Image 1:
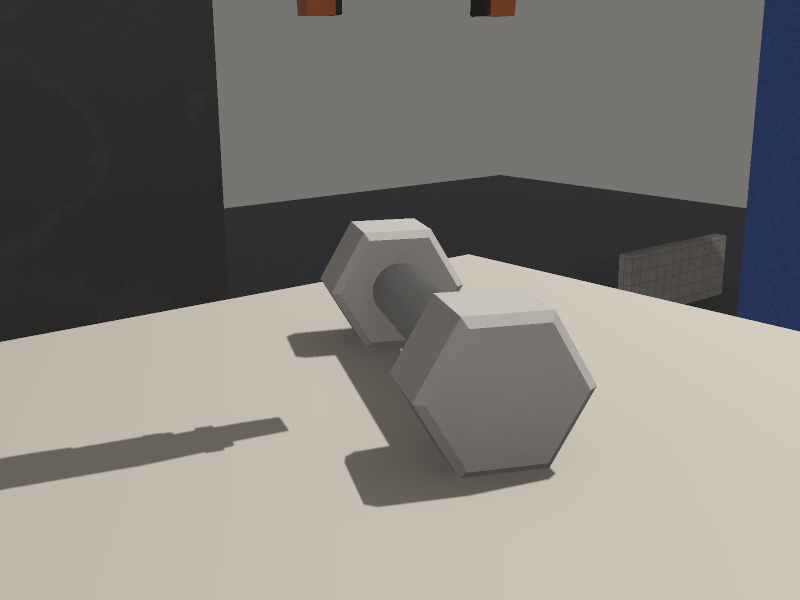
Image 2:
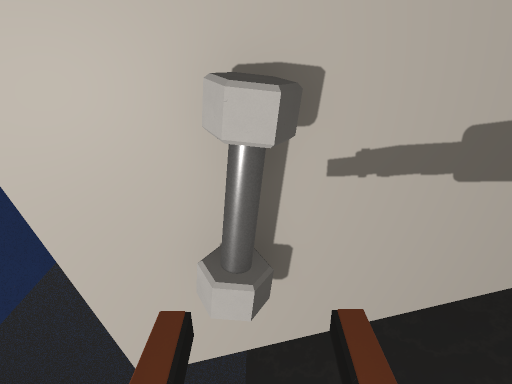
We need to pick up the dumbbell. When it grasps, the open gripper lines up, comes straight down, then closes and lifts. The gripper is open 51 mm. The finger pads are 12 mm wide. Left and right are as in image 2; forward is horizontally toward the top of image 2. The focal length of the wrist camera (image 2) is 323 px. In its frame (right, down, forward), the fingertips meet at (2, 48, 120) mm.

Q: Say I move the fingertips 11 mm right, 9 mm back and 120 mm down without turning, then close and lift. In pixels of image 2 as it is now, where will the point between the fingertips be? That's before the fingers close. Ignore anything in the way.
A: (273, 199)

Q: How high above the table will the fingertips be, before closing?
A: 17 mm

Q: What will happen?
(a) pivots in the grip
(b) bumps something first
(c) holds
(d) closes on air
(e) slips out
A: b
